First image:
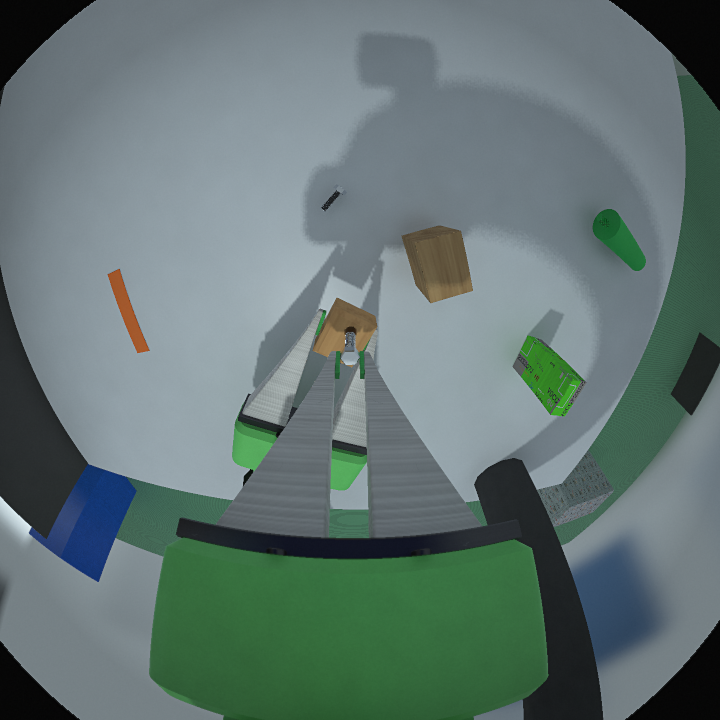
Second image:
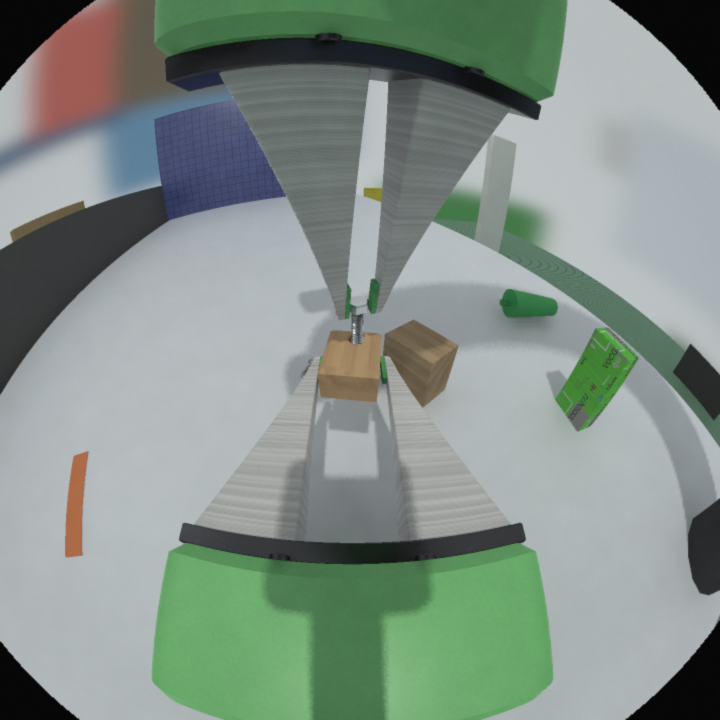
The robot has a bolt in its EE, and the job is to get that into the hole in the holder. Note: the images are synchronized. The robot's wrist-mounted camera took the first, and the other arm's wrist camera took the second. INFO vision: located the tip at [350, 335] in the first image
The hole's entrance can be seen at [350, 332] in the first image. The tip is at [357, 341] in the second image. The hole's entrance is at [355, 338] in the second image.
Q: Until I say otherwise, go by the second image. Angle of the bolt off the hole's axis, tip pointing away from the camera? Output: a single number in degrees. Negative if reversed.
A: +2
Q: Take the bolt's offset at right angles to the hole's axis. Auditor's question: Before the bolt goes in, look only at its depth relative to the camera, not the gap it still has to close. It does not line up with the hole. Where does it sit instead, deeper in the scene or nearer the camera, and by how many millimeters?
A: Nearer the camera, 1.9 mm
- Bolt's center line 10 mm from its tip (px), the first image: [350, 346]
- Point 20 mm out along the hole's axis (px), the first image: [350, 353]
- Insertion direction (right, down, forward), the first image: [0.00, -0.56, 0.83]
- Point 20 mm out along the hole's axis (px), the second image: [355, 297]
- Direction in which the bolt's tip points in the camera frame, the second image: [0.00, 0.70, 0.71]
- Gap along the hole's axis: 0.2 mm
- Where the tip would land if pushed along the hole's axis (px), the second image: [357, 341]
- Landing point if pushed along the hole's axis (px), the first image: [350, 335]
